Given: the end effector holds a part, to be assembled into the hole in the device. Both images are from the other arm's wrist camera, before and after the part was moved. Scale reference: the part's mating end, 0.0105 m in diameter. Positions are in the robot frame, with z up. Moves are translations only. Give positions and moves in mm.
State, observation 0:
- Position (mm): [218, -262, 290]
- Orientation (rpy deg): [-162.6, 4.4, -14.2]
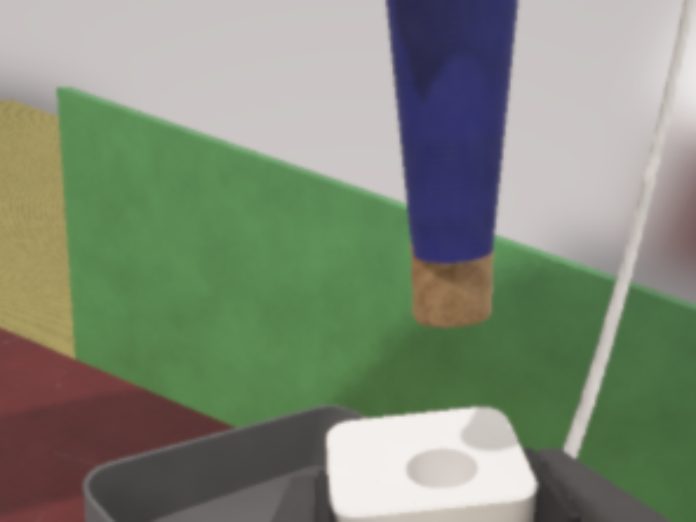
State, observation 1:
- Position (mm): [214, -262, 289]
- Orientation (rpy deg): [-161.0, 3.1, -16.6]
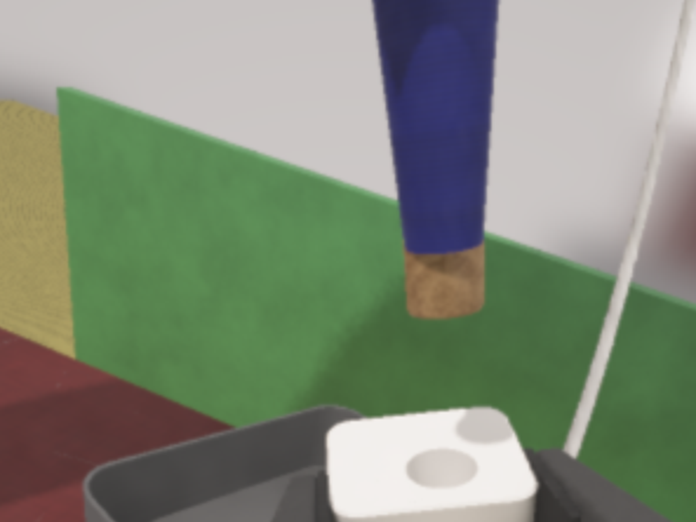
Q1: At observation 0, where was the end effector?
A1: [218, -262, 290]
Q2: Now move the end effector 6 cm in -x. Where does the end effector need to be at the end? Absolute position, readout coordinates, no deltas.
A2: [154, -262, 289]
